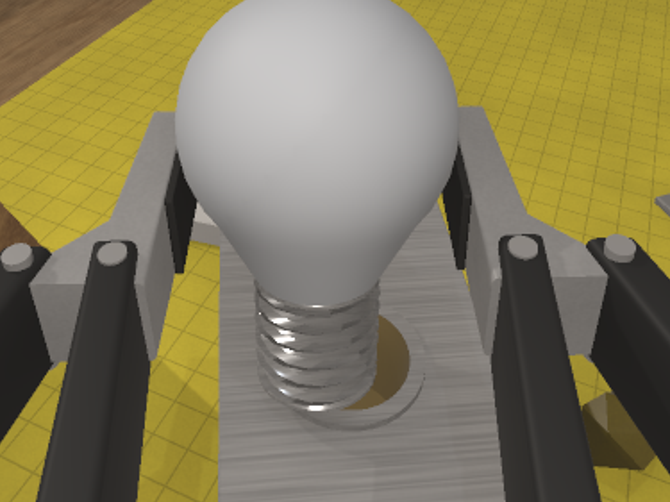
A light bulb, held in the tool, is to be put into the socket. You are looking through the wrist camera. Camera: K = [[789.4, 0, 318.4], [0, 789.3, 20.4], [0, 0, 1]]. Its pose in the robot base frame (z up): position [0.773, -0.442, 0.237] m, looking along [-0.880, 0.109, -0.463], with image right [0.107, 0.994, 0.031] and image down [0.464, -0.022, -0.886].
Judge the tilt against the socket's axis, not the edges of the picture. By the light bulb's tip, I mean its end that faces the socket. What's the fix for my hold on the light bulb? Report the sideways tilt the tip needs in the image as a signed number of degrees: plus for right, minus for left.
-2°
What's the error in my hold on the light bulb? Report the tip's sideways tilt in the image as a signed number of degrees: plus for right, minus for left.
2°
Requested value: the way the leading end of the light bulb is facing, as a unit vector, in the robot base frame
[0.18, 0.01, -0.98]
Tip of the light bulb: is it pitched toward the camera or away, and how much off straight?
Toward, 10°
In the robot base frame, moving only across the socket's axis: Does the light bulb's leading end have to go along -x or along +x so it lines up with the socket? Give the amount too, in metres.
0.0053 m -x
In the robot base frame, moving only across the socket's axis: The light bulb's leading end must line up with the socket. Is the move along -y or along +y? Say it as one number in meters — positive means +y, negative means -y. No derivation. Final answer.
0.0074
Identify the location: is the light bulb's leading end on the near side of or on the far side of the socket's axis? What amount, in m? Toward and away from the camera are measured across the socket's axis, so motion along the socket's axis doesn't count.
0.0065 m to the near side
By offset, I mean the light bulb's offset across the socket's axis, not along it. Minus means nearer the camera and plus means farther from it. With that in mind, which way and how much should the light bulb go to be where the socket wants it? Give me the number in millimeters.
+6.5 mm
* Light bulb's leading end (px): (317, 370)
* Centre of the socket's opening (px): (347, 354)
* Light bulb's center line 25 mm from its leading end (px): (317, 268)
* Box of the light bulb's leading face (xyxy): [261, 332, 372, 412]
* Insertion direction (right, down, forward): [-0.03, 0.89, 0.46]
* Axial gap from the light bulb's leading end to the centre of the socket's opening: 0.0023 m
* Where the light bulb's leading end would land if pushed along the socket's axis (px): (316, 377)
